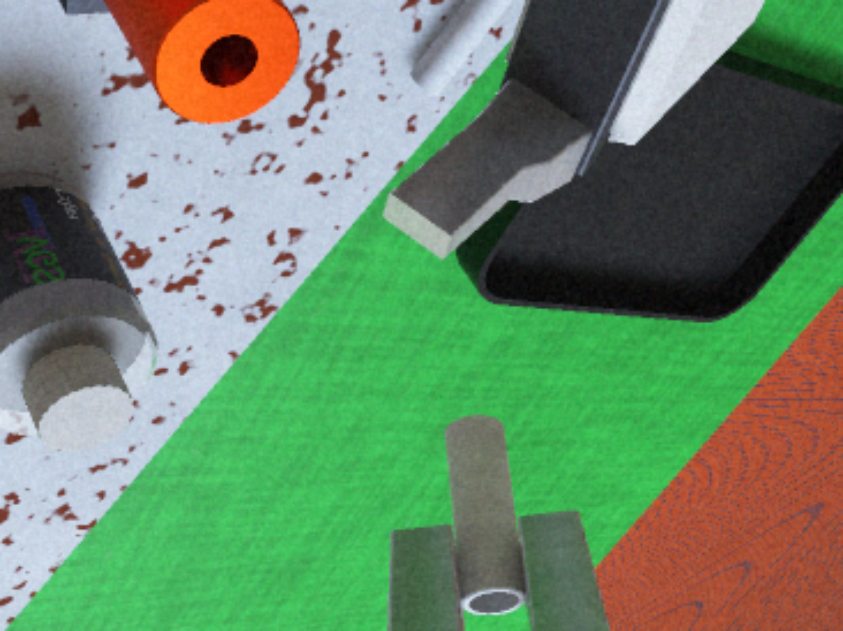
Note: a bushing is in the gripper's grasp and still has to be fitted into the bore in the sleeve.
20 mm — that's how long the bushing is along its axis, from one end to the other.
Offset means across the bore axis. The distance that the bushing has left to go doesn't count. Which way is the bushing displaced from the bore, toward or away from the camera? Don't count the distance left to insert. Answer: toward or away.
away
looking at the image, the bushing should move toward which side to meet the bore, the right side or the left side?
the left side
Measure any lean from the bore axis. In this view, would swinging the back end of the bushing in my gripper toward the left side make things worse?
Yes
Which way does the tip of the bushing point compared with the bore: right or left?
Right
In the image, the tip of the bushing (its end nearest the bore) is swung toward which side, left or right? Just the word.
right
